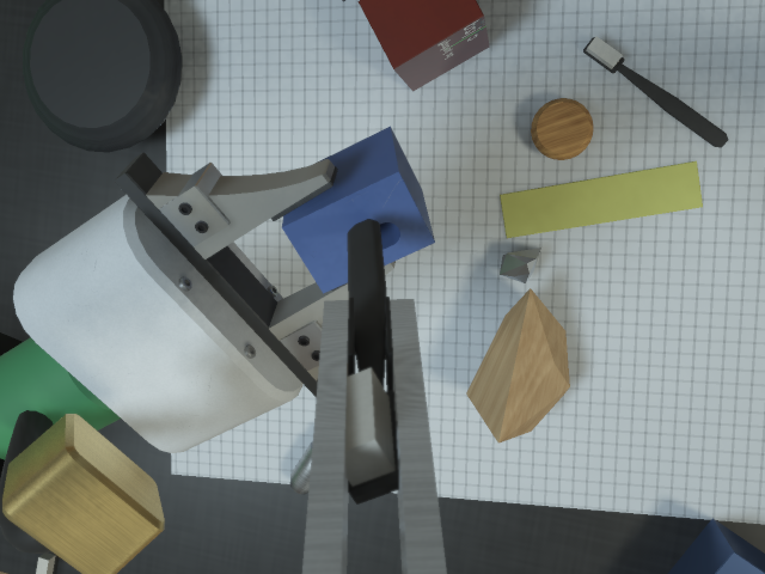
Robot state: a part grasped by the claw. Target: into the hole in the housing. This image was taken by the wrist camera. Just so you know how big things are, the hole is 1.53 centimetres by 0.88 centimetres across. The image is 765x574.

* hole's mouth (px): (377, 238)
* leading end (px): (363, 224)
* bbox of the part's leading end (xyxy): [353, 218, 373, 230]
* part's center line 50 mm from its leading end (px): (368, 313)
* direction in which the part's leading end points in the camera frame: [-0.05, -0.53, 0.85]
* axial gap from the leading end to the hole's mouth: 0.0029 m
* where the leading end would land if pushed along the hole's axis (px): (363, 220)
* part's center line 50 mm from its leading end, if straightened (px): (368, 308)

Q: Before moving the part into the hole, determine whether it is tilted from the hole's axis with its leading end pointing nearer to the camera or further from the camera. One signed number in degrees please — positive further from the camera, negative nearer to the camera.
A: -2

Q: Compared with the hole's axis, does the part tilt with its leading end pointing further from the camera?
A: no

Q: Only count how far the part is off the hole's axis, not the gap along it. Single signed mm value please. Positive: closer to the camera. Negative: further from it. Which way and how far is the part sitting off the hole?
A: 6.8

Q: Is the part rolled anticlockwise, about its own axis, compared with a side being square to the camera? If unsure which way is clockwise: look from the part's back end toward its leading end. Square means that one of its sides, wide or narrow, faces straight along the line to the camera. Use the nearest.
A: yes

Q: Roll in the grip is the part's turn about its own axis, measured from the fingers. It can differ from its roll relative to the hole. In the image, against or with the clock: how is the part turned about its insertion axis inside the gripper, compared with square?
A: against the clock
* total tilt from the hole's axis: 2°
